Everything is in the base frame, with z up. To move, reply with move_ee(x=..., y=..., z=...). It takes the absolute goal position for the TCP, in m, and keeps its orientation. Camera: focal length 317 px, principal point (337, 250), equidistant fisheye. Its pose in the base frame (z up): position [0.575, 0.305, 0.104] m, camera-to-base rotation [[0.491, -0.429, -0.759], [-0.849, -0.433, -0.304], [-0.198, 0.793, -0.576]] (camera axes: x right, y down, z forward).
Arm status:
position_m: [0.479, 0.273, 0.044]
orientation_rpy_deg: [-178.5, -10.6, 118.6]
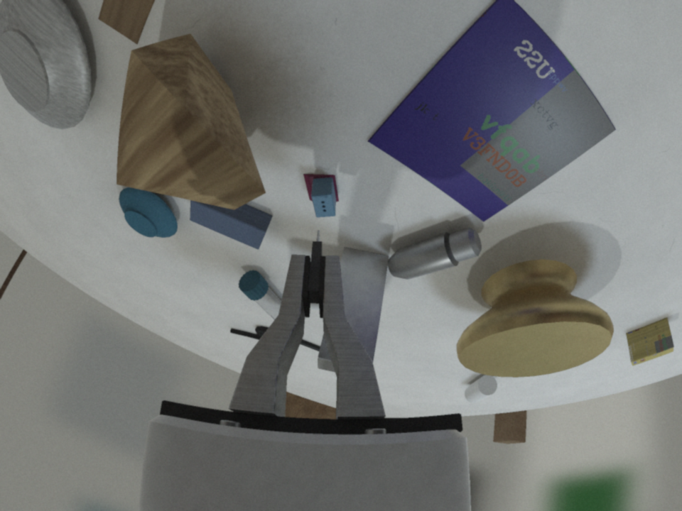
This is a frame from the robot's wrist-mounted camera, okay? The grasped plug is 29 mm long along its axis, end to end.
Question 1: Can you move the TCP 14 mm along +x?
move_ee(x=0.493, y=0.273, z=0.044)
